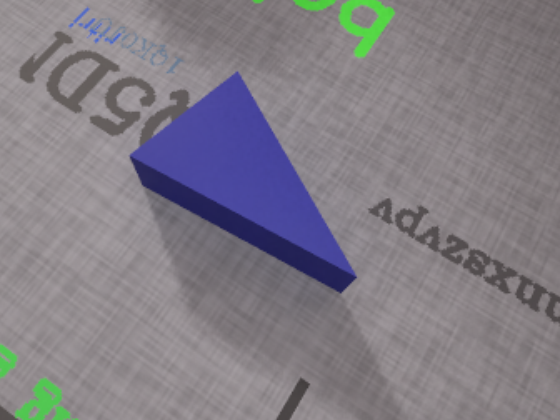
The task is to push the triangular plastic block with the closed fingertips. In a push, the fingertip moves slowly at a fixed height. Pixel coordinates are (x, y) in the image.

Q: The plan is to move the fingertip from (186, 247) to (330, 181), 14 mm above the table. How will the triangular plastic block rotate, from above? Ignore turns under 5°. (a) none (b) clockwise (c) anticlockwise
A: c
